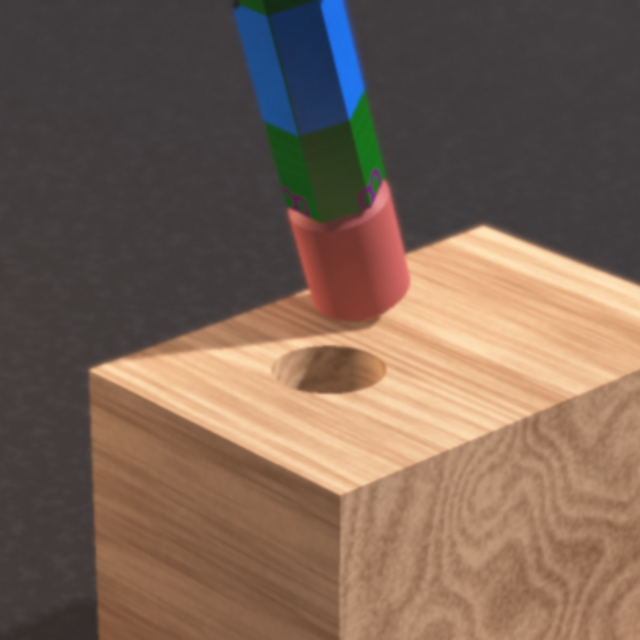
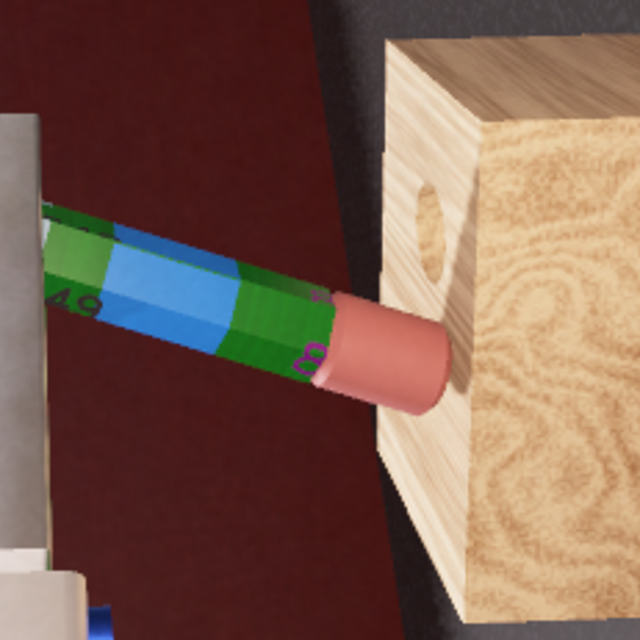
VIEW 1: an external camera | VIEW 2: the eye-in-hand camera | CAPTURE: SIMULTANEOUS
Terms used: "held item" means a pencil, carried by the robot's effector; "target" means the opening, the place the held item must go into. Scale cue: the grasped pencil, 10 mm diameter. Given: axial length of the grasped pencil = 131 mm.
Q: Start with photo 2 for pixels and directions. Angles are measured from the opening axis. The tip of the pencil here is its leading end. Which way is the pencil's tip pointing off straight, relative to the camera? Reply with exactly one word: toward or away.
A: away
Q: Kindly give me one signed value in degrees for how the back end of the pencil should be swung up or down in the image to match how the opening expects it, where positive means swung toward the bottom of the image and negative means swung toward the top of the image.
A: +18°
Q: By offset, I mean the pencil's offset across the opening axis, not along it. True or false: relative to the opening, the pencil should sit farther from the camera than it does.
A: True
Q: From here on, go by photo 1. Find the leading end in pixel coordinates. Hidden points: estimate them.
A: x=363, y=295
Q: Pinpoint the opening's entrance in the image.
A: x=328, y=369
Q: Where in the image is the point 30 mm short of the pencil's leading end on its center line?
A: x=299, y=47
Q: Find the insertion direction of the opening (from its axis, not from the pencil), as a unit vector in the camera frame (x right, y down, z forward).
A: [0.02, 0.89, 0.46]
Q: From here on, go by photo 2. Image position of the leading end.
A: x=435, y=371
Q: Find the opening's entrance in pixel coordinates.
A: x=430, y=232
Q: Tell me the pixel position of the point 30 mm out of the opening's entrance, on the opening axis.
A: x=156, y=240
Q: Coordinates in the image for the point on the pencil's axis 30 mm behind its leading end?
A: x=164, y=288
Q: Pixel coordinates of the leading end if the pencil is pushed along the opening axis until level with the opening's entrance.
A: x=449, y=370
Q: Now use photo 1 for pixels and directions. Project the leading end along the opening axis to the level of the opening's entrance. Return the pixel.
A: x=362, y=309
